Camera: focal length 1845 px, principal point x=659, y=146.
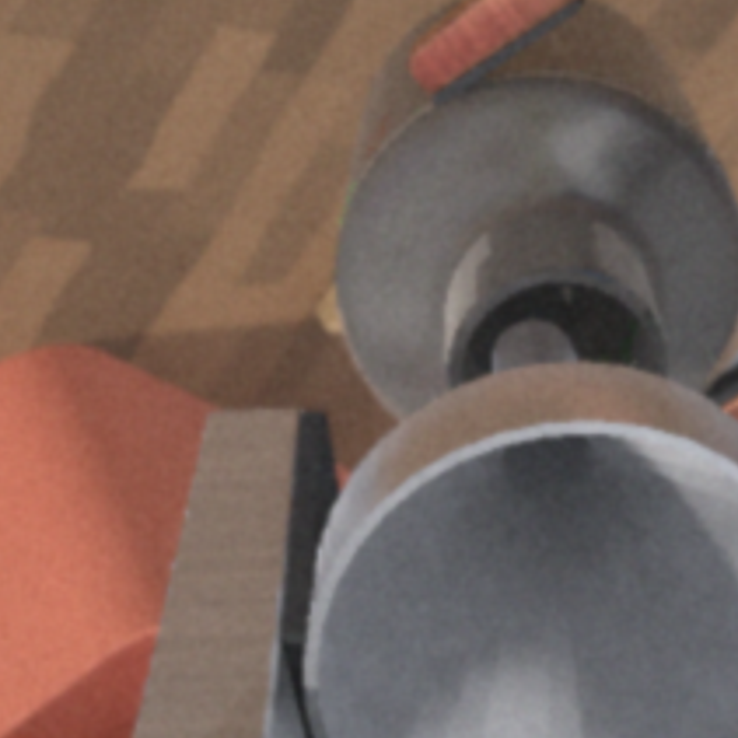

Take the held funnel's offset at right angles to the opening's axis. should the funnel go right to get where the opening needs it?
yes
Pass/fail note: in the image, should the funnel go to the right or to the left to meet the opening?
To the right
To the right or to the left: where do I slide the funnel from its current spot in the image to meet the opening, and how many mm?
To the right, 2.2 mm
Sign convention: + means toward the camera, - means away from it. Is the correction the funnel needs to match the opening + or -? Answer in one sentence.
The correction is -.
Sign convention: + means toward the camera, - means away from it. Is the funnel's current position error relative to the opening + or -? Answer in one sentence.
The error is +.
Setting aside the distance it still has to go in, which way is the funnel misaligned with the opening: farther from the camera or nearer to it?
Nearer
